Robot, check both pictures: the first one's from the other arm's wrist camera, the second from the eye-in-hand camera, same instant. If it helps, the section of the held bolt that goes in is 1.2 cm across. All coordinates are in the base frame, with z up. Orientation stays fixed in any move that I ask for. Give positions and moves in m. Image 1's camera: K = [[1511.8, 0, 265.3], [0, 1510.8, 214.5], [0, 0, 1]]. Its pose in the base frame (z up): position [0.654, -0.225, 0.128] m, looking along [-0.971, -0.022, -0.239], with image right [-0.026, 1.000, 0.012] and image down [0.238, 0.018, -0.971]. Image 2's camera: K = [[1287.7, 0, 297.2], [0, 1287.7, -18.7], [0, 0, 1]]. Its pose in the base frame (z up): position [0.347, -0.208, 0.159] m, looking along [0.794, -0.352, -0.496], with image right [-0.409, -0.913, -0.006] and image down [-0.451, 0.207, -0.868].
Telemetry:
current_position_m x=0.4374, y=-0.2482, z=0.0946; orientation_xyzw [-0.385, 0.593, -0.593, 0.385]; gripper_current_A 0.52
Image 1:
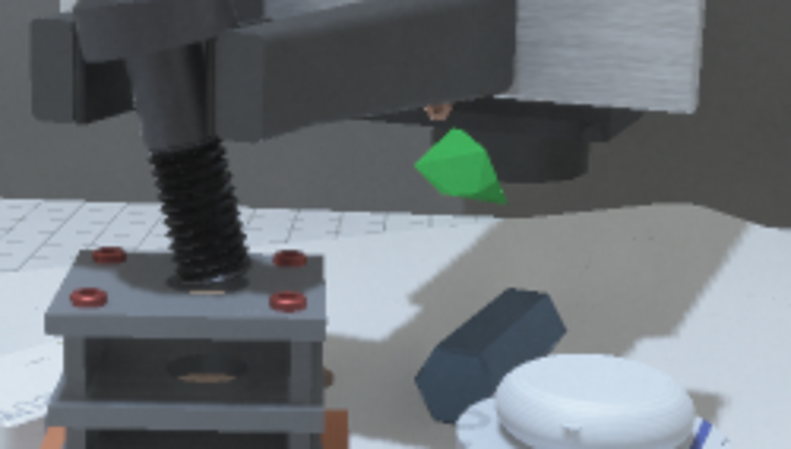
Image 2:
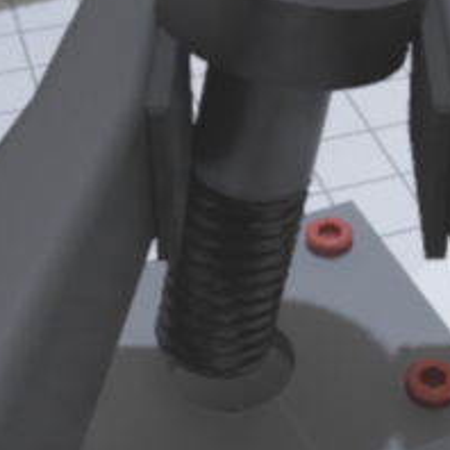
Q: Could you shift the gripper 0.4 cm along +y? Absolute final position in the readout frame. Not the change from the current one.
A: x=0.4374, y=-0.2442, z=0.0946

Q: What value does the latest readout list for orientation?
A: [-0.385, 0.593, -0.593, 0.385]

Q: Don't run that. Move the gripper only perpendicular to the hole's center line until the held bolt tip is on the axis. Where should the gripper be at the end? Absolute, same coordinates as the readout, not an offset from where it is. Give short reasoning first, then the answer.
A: Now at x=0.4374, y=-0.2482, z=0.0946
Move by x=-0.0019, y=-0.0013, z=0.0000
x: 0.4374 - 0.0019 = 0.4355
y: -0.2482 - 0.0013 = -0.2495
z: 0.0946 + 0.0000 = 0.0946
Final answer: x=0.4355, y=-0.2495, z=0.0946
